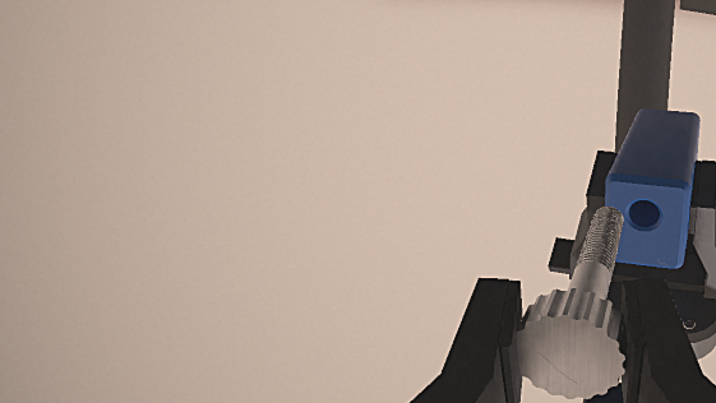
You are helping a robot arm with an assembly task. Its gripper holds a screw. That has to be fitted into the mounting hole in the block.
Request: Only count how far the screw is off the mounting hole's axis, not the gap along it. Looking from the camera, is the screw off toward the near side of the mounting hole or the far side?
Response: Near side

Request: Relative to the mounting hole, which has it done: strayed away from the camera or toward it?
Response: toward

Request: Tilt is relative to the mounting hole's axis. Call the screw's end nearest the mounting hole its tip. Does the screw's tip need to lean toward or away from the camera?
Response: It needs to lean toward the camera.

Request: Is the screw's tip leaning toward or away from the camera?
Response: It's leaning away from the camera.

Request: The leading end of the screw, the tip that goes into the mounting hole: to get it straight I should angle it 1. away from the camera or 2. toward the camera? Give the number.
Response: 2

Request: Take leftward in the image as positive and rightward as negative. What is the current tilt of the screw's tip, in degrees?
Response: 3°

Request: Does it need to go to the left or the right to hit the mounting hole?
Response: right

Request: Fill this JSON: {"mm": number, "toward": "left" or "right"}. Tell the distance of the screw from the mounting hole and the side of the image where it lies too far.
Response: {"mm": 9, "toward": "left"}

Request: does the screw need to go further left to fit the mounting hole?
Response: no
